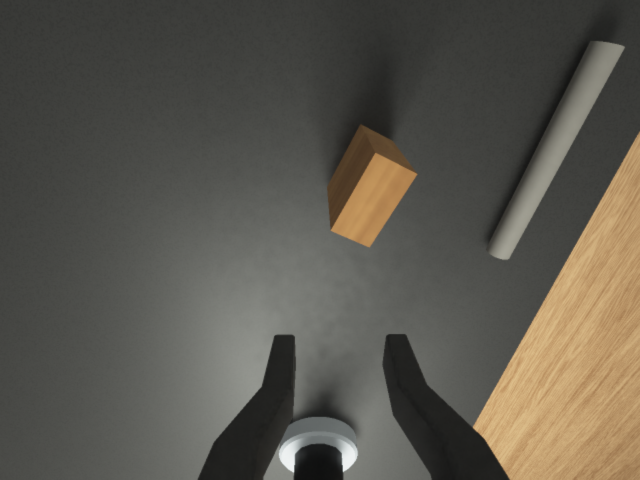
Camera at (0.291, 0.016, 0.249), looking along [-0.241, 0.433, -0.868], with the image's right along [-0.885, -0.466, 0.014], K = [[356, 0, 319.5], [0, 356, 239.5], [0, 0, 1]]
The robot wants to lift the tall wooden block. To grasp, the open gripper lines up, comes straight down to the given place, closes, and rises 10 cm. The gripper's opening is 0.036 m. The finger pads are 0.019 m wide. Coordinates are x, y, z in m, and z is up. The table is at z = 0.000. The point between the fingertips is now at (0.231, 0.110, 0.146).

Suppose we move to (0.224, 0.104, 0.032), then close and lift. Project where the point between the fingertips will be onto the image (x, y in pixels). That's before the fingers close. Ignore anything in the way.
(343, 221)

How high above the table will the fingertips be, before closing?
0.032 m

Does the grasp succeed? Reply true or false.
false

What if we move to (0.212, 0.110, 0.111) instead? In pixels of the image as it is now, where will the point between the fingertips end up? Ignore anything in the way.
(368, 309)

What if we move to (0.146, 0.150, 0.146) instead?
(446, 454)
